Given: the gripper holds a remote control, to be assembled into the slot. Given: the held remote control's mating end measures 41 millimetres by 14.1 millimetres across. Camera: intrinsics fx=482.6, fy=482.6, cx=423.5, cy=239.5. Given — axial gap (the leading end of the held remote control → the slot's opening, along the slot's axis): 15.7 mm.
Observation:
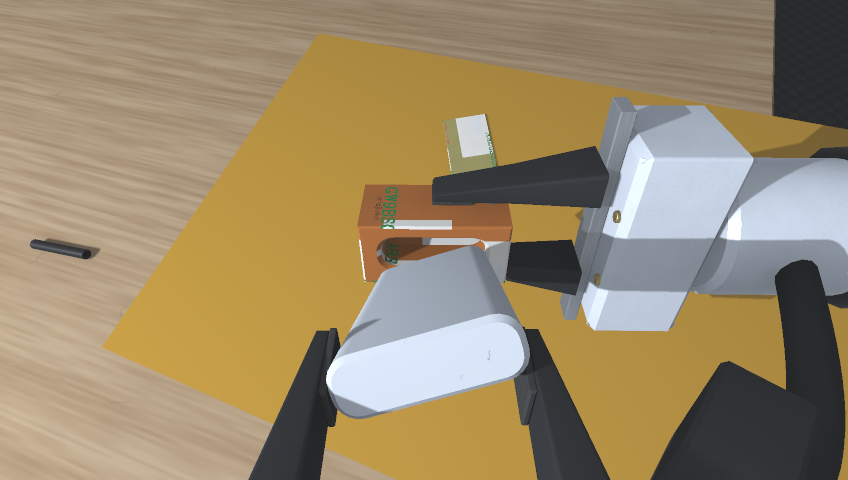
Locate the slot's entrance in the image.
[433, 254]
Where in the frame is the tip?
[433, 274]
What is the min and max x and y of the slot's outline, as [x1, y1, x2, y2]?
[380, 240, 485, 268]
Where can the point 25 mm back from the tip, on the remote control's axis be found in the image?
[432, 292]
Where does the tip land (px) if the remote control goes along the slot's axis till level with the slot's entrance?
[433, 246]
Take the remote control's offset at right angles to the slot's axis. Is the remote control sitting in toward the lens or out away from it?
in
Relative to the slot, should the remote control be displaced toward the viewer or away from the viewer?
Away from the viewer
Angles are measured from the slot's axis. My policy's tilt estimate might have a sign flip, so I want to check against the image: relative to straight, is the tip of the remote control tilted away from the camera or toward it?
The tip is tilted away from the camera.
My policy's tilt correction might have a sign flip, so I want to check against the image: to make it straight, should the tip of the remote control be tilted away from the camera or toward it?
The tip should be tilted toward the camera.
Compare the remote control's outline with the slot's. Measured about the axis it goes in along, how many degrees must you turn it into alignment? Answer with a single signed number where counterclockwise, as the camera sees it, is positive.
-17 degrees
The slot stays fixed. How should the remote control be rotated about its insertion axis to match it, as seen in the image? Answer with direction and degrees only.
clockwise 17 degrees
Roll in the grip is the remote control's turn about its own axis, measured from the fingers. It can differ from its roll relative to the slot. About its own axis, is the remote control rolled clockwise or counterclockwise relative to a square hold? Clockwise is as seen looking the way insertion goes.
counterclockwise
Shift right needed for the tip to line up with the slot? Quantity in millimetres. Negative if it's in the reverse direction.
0
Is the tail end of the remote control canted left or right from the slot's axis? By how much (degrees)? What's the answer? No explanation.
1° left
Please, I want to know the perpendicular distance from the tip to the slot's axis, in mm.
4
